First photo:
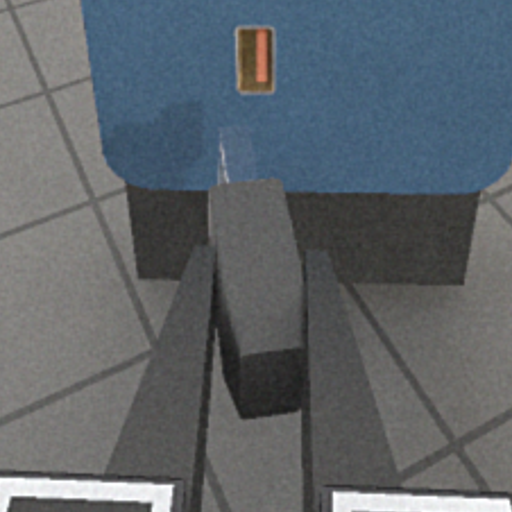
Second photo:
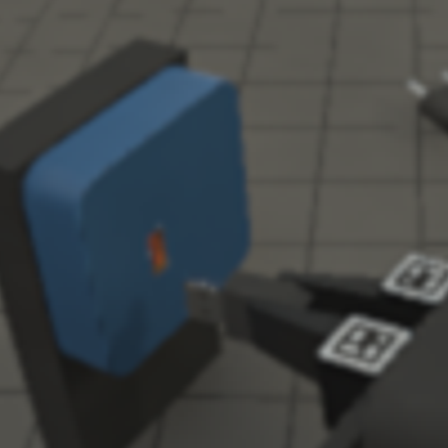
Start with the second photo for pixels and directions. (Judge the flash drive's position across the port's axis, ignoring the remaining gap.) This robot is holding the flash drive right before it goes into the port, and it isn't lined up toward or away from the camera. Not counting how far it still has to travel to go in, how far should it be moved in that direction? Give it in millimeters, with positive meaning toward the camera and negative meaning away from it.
+3.6 mm
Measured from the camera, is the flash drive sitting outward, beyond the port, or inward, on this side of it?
Outward
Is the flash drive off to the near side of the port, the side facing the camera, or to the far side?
far
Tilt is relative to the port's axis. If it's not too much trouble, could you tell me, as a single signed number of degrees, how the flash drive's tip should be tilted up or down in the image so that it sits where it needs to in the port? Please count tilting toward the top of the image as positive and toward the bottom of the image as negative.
+7.5°
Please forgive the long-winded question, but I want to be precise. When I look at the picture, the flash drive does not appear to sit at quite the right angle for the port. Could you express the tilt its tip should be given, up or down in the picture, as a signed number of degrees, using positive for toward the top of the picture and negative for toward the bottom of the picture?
+7.5°
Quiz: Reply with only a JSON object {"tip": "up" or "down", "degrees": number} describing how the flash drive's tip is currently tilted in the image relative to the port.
{"tip": "down", "degrees": 7.5}
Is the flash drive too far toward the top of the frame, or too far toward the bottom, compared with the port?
Too far toward the bottom
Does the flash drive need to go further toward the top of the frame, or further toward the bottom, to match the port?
Further toward the top
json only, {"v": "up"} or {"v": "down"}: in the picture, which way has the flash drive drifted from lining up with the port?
{"v": "down"}
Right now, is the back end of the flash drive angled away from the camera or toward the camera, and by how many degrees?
Away from the camera, 7.0 degrees
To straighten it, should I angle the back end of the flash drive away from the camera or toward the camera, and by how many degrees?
Toward the camera, 7.0 degrees
